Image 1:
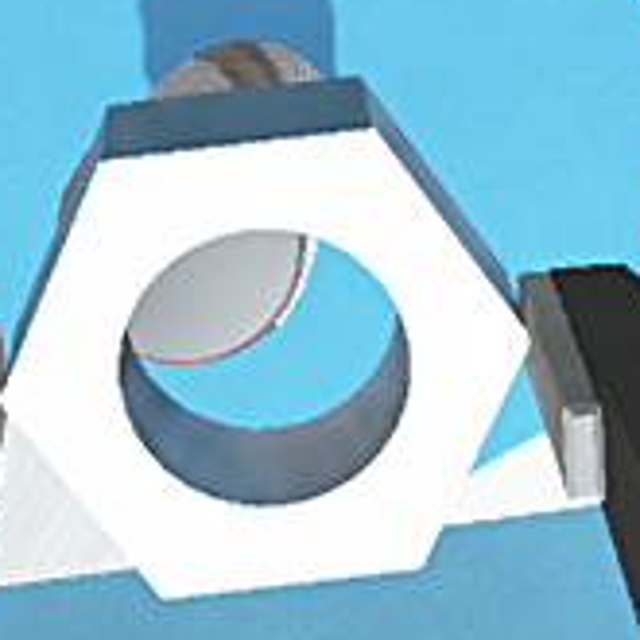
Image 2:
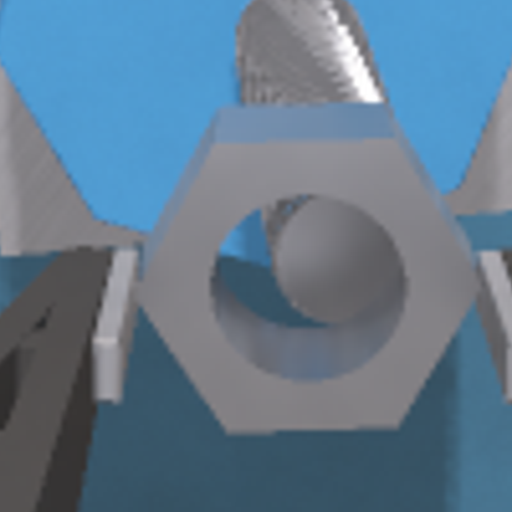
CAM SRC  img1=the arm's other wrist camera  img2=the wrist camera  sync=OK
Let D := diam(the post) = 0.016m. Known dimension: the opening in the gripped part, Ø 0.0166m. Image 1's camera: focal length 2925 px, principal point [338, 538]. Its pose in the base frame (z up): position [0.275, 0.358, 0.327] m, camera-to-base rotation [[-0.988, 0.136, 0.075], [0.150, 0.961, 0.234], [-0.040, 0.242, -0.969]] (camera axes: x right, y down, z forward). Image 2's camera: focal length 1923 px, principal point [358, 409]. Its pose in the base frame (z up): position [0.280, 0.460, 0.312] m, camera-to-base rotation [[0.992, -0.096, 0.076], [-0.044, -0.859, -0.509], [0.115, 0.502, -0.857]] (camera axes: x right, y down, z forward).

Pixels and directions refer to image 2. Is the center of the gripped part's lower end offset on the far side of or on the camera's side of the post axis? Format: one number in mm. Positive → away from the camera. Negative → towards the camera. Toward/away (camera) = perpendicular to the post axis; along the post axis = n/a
-4.2

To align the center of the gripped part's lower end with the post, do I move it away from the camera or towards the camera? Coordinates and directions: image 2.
away

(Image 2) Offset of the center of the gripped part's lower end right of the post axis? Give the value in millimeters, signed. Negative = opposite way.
-4.1

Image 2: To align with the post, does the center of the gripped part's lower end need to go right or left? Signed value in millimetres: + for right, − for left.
4.1

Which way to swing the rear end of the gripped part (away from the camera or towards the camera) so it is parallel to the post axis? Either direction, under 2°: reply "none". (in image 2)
away

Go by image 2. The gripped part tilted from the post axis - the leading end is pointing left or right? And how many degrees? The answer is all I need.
2.2° right

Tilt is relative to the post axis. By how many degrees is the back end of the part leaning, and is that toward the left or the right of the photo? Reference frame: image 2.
2.2°, toward the left.
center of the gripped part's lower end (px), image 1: [260, 297]
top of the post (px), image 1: [179, 243]
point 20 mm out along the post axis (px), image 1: [145, 297]
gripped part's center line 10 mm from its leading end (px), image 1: [264, 350]
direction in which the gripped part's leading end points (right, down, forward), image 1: [-0.04, -0.37, 0.93]
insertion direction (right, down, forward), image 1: [0.04, -0.24, 0.97]
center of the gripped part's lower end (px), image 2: [305, 242]
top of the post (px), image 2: [354, 256]
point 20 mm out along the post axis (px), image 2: [381, 358]
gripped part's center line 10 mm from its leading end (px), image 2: [308, 276]
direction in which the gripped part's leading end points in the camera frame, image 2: [-0.04, -0.37, 0.93]
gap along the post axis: 3.4 mm
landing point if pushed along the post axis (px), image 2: [302, 226]
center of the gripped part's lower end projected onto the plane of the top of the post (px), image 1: [264, 288]

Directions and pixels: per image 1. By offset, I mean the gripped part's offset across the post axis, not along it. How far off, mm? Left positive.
-5.2 mm

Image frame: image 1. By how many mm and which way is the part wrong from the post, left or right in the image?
5.2 mm right

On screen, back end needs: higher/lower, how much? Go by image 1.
Higher, 7.9°
